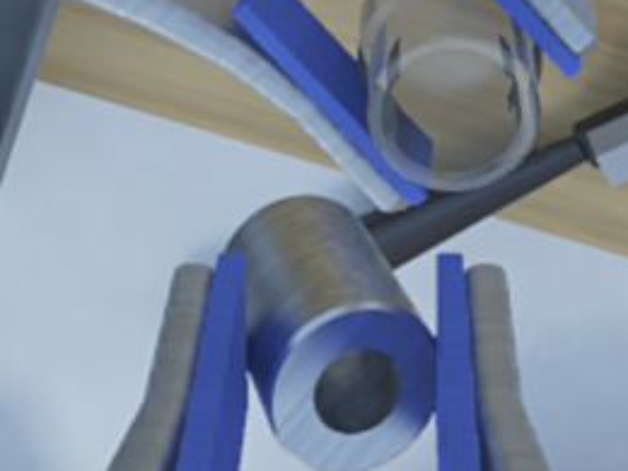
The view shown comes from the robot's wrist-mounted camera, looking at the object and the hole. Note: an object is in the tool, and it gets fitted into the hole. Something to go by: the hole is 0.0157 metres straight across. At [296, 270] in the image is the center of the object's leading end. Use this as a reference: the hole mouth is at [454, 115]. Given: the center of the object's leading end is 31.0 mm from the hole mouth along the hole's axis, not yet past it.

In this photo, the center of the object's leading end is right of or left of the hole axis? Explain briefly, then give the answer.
Leading end at [296, 270], hole at [454, 115]
Gap along the axis ≈ 31.0 mm
Pushed straight in, it lands at [313, 111]
Its miss has a component of 141.2 px left
Scale that way ≈ 8.67 px/mm
Offset = 141.2 / 8.67 = 16.3 mm
Answer: Left
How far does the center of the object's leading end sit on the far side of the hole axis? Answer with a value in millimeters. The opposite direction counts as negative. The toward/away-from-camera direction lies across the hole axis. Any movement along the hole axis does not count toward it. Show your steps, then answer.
Leading end at [296, 270], hole at [454, 115]
Gap along the axis ≈ 31.0 mm
Pushed straight in, it lands at [313, 111]
Its miss has a component of 3.1 px towards the camera
Scale that way ≈ 7.8 px/mm
Offset = 3.1 / 7.8 = 0.4 mm
Answer: -0.4
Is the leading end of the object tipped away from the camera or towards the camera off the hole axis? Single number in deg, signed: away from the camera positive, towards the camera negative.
7
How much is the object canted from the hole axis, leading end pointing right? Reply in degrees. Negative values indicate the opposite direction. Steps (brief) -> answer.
Leading end at [296, 270]
20 mm back along its center line: [353, 382]
If it were straight, that would be at [281, 414]
The difference has a component of 71.2 px right
At about 12.14 px/mm, that's 71.2 / 12.14 = 5.9 mm
Its rear end leans asin(5.9 / 20) = 17° that way, so its leading end points left
Answer: -17
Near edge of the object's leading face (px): [293, 195]
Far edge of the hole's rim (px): [452, 176]
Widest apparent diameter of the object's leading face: 163 px
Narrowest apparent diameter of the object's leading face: 140 px
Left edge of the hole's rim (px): [386, 115]
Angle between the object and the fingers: 18°
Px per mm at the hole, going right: 8.7
